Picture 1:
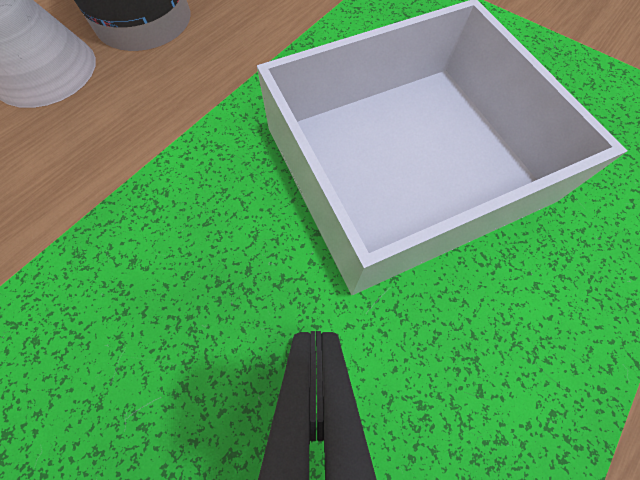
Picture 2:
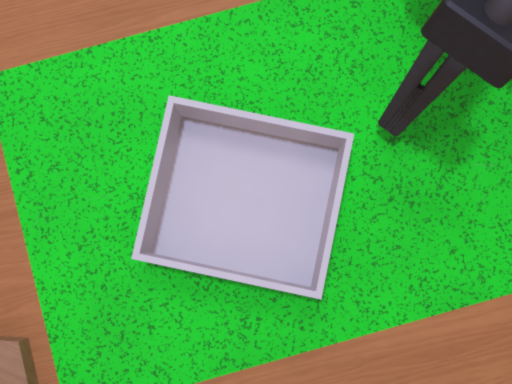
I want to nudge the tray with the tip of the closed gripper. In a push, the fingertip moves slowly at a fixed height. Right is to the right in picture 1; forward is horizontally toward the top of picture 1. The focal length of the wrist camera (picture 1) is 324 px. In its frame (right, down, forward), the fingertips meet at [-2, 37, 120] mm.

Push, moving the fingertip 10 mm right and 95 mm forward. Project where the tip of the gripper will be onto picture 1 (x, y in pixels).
[336, 134]

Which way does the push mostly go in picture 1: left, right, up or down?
up

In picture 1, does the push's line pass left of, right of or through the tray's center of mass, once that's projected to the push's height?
Left of it

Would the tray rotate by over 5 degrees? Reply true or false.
true
